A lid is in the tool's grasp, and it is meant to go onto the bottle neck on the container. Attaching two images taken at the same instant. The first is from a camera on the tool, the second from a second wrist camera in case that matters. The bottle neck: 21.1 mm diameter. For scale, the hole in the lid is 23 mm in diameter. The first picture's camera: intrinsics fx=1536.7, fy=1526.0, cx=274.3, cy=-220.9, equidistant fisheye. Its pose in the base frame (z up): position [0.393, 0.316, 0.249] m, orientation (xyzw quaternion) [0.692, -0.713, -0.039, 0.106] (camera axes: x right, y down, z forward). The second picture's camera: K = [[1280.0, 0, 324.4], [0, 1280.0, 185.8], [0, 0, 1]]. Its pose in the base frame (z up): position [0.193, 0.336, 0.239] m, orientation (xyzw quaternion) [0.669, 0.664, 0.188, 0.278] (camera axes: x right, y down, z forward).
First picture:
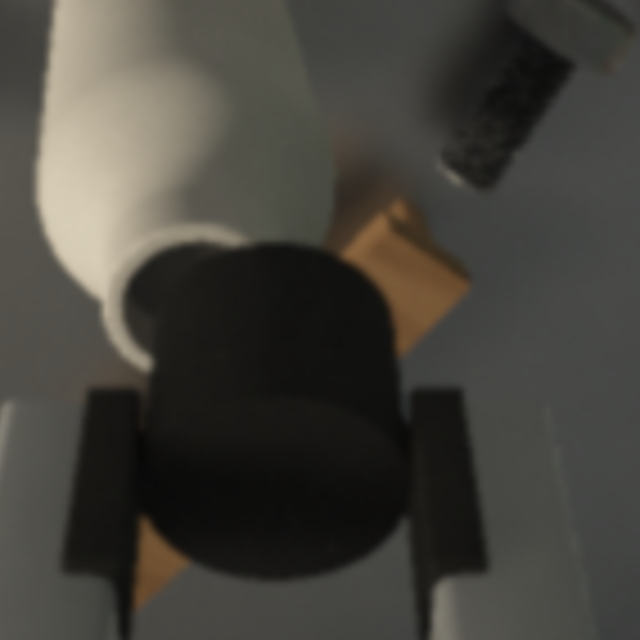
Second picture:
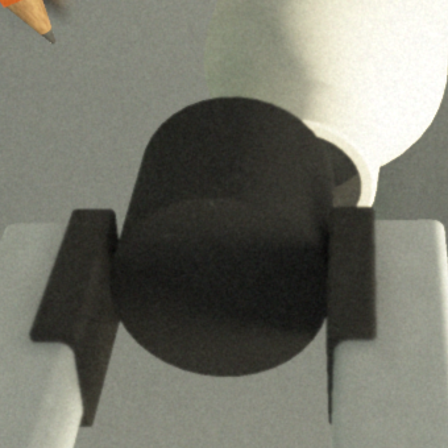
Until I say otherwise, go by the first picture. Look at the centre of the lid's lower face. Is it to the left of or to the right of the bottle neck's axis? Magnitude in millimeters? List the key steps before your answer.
Leading end at (274, 334), bottle neck at (199, 307)
Gap along the axis ≈ 3.0 mm
Pushed straight on, it lands at (272, 320)
Its miss has a component of 70.4 px right
Scale that way ≈ 9.03 px/mm
Offset = 70.4 / 9.03 = 7.8 mm
Answer: right, 7.8 mm
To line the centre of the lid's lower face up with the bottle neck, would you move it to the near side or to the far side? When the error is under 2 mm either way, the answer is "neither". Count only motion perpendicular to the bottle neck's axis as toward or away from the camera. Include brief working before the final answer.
The first picture: leading end at (274, 334), bottle neck at (199, 307)
The second picture: leading end at (237, 181), bottle neck at (299, 183)
Let g be the gap along the axis, d the offset away from the first picture's camera, and s the offset to the right in the first picture
s ≈ 7.8 mm
In the first picture it looks 3.9 mm out along the axis: 0.52 g + 0.85 d - 0.04 s = 3.9
In the second picture it looks 1.6 mm out along the axis: 0.63 g - 0.74 d + 0.24 s = 1.6
Solving: g = 3.1 mm, d = 3.0 mm
Answer: near side
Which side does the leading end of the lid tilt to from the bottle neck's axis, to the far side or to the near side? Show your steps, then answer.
If it were straight, the lid would be seen about 33° from end-on
It's seen about 39° from end-on
Its rear end leans 39 - 33 = 6° to the far side, so its leading end points to the near side
Answer: near side
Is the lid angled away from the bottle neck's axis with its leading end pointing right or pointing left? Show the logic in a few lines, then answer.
Leading end at (274, 334)
20 mm back along its center line: (274, 458)
If it were straight, that would be at (294, 439)
The difference has a component of 22.3 px left
At about 10.16 px/mm, that's 22.3 / 10.16 = 2.2 mm
Its rear end leans asin(2.2 / 20) = 6° that way, so its leading end points right
Answer: right
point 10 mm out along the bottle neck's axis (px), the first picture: (204, 355)
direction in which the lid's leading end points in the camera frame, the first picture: [0.00, -0.32, 0.95]
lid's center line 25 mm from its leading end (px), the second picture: (220, 290)
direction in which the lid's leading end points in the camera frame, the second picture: [0.02, -0.52, 0.85]
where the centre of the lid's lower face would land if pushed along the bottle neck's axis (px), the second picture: (241, 167)
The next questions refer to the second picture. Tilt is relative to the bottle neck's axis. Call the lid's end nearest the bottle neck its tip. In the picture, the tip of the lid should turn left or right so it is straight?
right
